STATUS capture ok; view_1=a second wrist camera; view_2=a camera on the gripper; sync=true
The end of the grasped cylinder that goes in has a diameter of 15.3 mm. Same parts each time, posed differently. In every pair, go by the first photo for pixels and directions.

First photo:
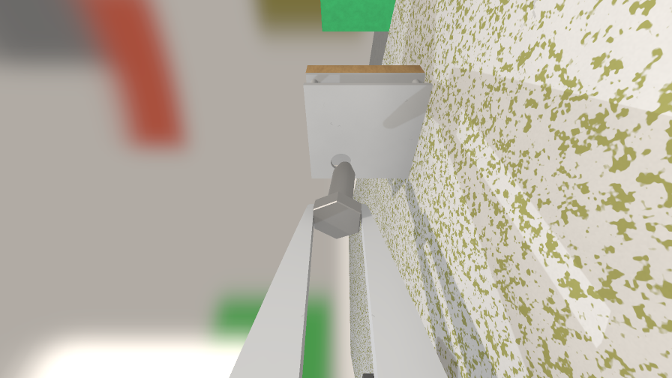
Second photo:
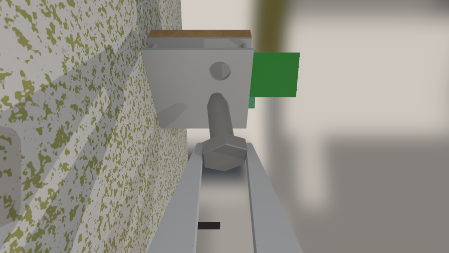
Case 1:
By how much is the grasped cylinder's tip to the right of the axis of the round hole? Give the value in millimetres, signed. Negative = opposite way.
2.9
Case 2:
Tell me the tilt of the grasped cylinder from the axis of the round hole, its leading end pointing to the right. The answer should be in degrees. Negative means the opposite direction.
6.2
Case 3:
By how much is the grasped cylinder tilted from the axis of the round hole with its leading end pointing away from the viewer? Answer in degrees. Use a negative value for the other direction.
6.0
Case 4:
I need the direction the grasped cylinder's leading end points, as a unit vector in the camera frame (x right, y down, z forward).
[0.11, -0.62, 0.78]

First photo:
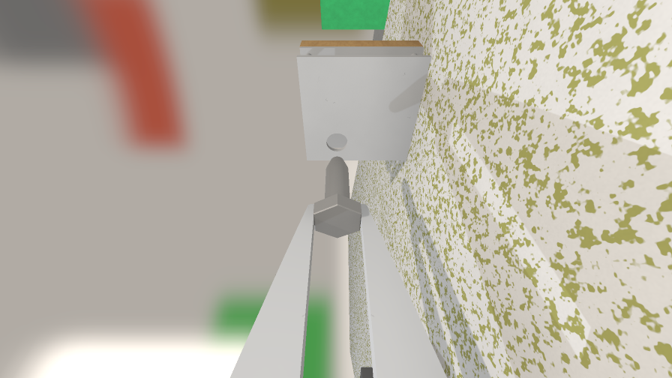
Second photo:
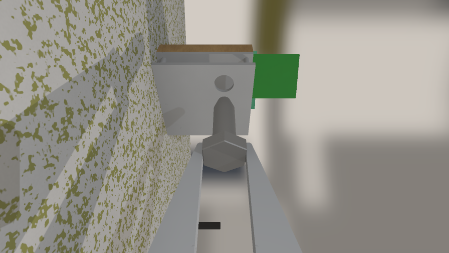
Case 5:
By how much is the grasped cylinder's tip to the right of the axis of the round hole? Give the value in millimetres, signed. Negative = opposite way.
0.0
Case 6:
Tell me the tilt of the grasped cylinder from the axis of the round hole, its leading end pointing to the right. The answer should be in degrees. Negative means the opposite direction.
0.0
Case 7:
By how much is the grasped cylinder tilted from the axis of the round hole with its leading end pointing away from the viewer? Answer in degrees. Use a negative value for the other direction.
0.0
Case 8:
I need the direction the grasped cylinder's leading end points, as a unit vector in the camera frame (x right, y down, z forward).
[0.00, -0.69, 0.72]

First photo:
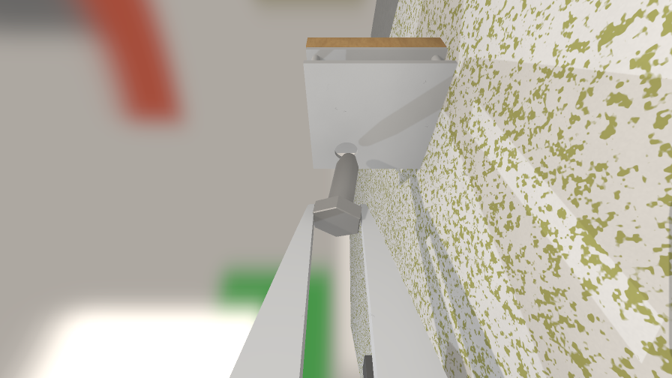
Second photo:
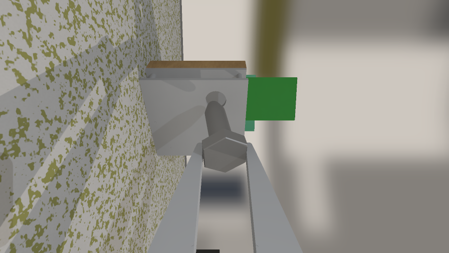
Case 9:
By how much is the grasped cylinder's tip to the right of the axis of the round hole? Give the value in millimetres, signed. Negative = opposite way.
1.7
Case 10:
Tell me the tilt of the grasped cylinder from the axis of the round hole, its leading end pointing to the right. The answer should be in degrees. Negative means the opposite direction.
9.4
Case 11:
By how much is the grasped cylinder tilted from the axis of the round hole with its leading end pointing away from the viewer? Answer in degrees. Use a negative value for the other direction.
1.1
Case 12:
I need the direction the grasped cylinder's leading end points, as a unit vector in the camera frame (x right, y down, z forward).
[0.16, -0.75, 0.65]

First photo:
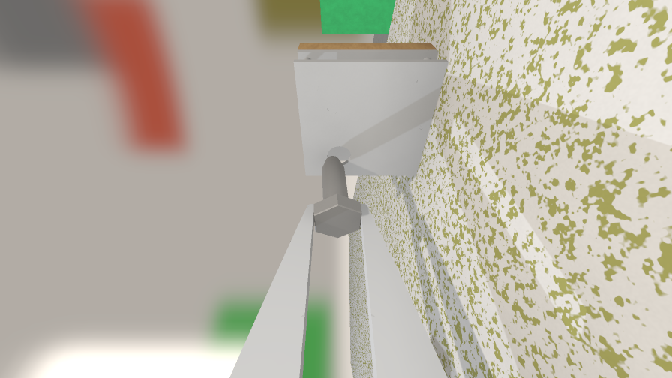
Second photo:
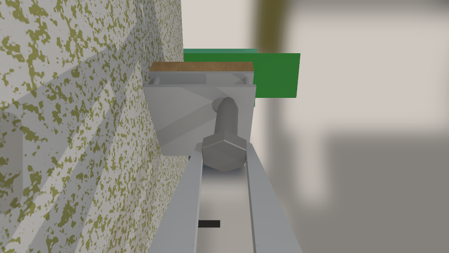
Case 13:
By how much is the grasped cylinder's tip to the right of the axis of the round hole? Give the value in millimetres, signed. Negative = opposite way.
-4.8
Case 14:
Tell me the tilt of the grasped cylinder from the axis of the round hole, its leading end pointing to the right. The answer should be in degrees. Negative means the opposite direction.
-3.7
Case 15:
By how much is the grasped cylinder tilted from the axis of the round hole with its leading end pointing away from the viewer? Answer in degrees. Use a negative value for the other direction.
-1.5
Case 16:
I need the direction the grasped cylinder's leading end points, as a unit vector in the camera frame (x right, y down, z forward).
[-0.06, -0.70, 0.71]

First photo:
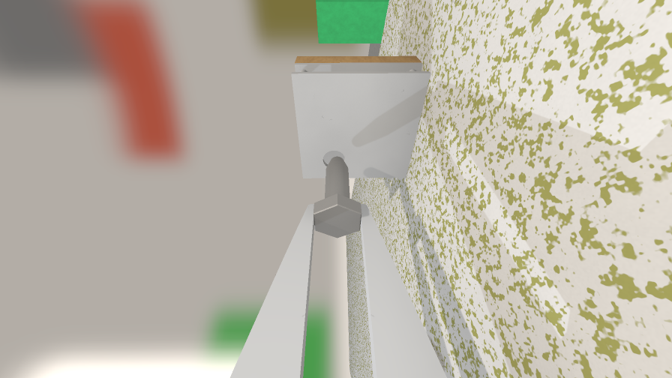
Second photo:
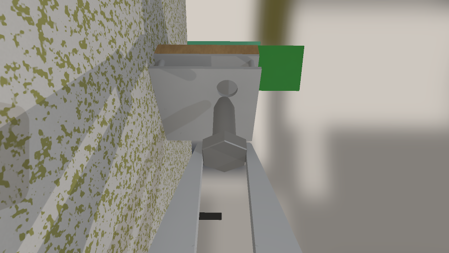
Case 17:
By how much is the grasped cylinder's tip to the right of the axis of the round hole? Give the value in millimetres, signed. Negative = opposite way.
2.2
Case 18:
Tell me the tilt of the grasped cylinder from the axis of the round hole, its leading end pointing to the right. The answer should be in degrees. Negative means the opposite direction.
0.7
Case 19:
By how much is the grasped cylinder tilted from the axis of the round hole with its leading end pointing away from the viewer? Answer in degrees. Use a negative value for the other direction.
-2.3
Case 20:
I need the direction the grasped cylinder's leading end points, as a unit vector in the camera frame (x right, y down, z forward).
[0.00, -0.69, 0.72]
